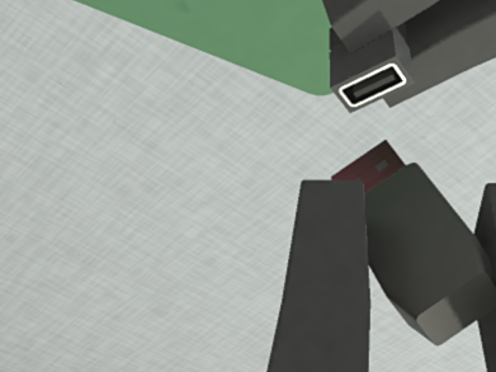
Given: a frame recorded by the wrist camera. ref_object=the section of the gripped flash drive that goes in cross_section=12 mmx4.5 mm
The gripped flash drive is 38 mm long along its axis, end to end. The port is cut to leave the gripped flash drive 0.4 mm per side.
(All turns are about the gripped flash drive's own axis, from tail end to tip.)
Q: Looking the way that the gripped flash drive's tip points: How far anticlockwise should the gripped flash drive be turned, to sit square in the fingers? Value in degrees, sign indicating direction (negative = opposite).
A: -31
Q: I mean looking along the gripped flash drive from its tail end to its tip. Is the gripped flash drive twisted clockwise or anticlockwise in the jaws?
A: Anticlockwise
